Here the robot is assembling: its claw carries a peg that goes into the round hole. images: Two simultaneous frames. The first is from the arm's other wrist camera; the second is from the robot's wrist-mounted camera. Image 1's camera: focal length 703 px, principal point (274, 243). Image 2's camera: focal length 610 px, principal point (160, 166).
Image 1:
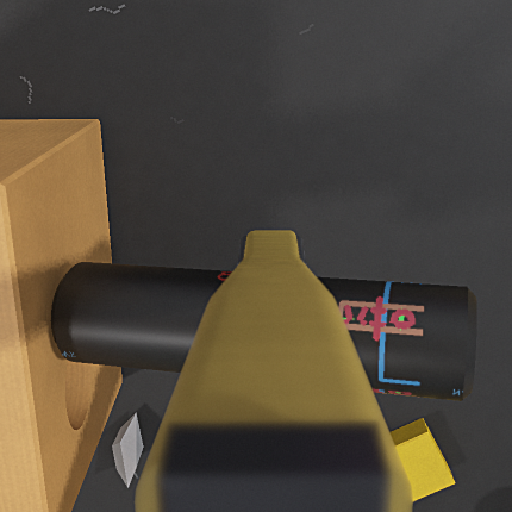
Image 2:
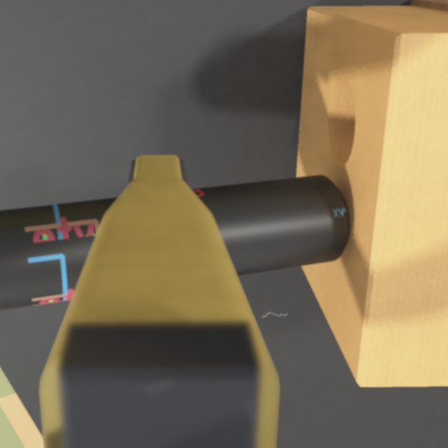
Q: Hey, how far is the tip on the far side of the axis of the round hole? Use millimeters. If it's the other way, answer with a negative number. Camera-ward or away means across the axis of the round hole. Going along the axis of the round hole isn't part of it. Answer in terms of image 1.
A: -20.5
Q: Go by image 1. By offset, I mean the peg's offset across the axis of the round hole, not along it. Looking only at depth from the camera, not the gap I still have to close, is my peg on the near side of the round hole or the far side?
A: It's on the near side.
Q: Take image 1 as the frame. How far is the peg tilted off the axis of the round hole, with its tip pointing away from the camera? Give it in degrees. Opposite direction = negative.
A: 13
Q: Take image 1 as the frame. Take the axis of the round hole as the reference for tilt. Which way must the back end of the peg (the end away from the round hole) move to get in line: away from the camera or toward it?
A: Away from the camera
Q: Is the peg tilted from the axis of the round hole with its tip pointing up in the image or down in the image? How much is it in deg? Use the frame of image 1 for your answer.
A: 5° up
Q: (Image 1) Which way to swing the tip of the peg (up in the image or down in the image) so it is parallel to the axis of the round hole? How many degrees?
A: 5° down
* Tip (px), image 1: (73, 310)
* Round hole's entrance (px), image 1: (79, 381)
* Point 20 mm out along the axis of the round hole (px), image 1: (151, 381)
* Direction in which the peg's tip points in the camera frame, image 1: [-0.97, -0.05, 0.23]
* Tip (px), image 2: (330, 217)
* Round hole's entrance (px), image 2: (340, 121)
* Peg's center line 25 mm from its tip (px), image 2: (249, 227)
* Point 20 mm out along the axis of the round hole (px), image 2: (272, 122)
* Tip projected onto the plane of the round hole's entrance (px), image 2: (343, 217)
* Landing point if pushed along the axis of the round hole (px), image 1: (59, 311)
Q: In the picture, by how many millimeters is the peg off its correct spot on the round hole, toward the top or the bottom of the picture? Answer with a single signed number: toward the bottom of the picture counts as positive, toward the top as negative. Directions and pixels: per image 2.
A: +27.6 mm
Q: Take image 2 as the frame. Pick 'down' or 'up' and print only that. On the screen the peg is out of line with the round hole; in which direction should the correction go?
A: up
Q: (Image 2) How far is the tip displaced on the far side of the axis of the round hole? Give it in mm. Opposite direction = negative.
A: -1.1
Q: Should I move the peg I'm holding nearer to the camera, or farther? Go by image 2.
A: I should move it farther.
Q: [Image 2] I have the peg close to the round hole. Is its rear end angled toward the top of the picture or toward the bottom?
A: Bottom
